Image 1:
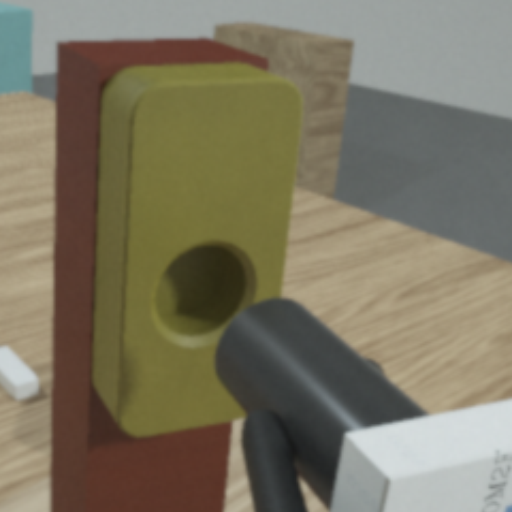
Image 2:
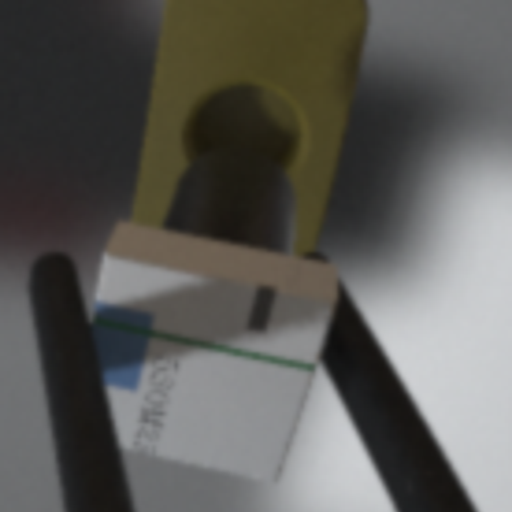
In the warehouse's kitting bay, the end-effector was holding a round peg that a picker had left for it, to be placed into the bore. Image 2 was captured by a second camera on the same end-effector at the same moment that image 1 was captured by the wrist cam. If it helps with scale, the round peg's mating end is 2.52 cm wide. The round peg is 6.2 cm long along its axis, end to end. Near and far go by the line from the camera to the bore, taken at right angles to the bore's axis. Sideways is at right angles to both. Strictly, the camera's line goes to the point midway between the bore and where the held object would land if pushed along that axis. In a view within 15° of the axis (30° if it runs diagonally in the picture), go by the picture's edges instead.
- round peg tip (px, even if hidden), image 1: (261, 343)
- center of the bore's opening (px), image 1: (204, 294)
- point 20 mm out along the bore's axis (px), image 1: (242, 331)
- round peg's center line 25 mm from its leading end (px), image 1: (325, 408)
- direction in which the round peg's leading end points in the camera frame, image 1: [-0.33, -0.37, 0.87]
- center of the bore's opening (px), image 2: (245, 139)
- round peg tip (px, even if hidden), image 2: (235, 201)
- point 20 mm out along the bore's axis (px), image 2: (239, 179)
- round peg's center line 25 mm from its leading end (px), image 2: (223, 259)
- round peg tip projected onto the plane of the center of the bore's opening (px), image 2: (244, 144)
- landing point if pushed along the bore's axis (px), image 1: (205, 291)

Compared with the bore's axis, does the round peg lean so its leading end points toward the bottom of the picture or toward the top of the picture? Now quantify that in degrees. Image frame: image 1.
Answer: 1° up

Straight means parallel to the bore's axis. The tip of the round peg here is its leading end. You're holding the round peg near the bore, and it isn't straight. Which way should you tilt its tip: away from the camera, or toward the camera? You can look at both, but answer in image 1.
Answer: away

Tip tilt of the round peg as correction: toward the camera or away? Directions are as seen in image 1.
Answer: As correction, the tip should be tilted 2° away from the camera.

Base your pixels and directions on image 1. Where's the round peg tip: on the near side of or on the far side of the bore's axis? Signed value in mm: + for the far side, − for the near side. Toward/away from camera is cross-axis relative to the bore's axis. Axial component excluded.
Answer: -0.7

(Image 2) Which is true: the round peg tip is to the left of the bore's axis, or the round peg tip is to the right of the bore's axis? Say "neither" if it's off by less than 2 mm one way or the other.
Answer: neither
